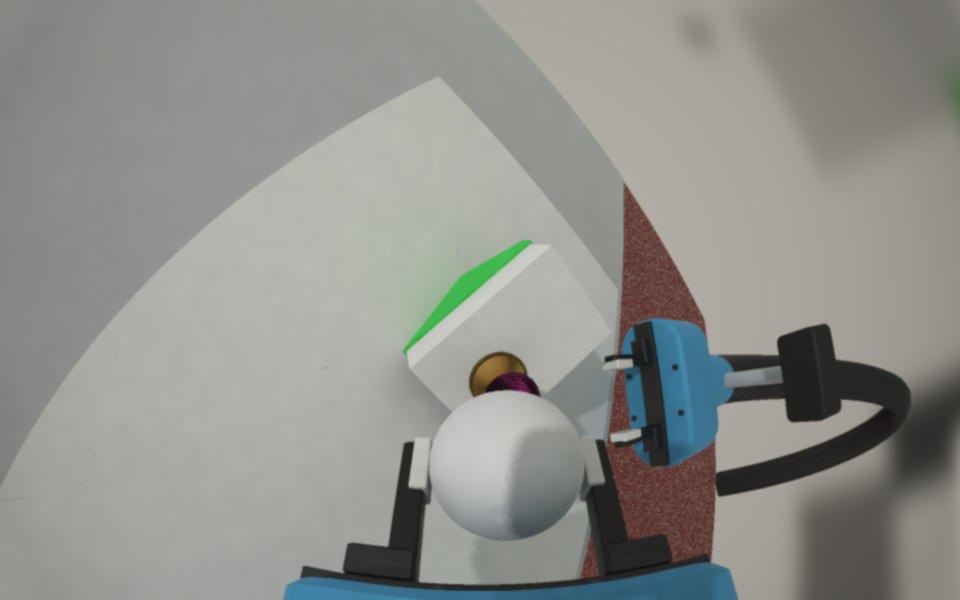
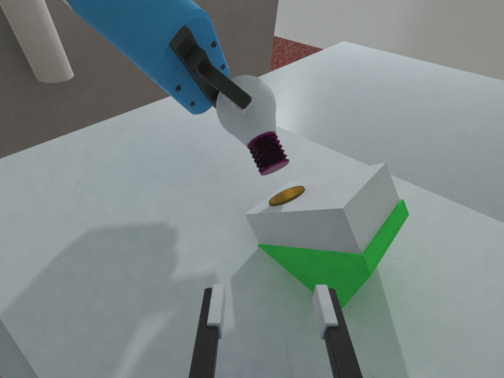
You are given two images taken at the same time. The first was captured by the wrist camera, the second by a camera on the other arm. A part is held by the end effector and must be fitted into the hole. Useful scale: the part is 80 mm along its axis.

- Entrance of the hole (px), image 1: [499, 381]
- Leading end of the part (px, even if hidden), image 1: [512, 397]
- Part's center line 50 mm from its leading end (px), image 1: [507, 455]
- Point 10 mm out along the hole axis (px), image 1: [505, 388]
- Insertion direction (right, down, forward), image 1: [-0.23, -0.15, 0.96]
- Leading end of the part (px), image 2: [275, 168]
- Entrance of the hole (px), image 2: [285, 194]
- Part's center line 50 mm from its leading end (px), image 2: [249, 114]
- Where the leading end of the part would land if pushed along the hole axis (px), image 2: [286, 194]
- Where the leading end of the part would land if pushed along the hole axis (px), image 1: [498, 380]

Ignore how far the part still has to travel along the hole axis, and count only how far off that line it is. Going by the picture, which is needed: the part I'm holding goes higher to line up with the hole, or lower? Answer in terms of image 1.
lower

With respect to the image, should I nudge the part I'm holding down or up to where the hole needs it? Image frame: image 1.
down

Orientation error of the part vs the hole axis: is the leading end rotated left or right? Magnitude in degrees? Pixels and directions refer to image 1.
Right, 20 degrees

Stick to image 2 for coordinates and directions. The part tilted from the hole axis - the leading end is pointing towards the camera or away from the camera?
Towards

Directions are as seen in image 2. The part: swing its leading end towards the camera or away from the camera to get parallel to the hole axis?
Away

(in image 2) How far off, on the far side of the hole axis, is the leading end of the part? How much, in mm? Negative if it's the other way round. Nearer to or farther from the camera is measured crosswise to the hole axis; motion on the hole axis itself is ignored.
0.3
